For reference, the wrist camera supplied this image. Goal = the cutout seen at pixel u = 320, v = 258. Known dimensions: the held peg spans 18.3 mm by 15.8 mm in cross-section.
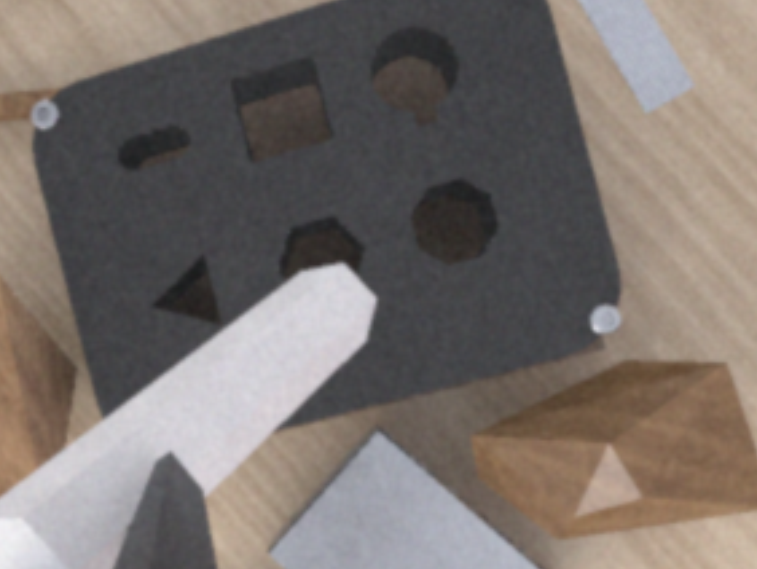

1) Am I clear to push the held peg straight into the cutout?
No. Tilt the held peg's tail end 21.6° right and 21.7° up in the image, pivoting on its leading end. Turn it 2.4° counterclockwise, as seen from its tail end. Shift the held peg 3.1 mm left and 11.7 mm up in the image. Then push it straight in.
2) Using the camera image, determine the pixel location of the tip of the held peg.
(333, 306)
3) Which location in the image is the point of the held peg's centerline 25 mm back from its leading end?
(279, 352)
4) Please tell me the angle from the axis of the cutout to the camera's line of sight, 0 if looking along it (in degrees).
5.6
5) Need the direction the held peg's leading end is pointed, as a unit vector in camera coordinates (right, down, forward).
[0.50, -0.40, 0.77]
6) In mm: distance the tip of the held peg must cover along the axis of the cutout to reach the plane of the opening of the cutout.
Unclear when looking along the axis: roughly 4 to 29 mm. A side view would help.
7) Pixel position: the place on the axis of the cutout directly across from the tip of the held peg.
(317, 246)
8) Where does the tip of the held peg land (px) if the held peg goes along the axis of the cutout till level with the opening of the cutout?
(334, 312)
